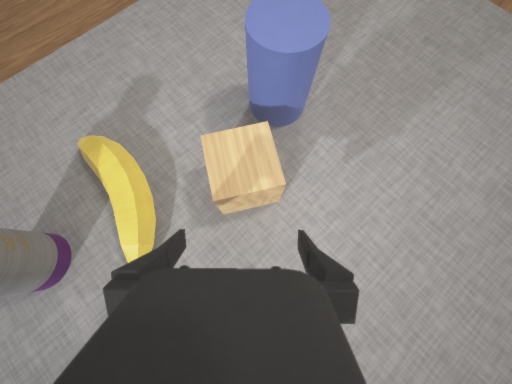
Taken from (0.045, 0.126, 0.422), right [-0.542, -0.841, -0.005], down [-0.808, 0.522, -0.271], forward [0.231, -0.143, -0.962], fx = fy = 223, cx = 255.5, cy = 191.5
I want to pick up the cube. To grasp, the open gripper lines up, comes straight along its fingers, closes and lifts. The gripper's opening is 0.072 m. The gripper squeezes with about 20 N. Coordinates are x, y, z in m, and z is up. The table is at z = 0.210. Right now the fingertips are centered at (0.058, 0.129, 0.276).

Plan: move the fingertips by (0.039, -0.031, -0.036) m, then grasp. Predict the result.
It's held firmly, and lifts cleanly.

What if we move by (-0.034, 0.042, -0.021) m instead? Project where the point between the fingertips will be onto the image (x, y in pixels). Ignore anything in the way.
(217, 318)

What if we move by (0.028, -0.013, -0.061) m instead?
(241, 209)
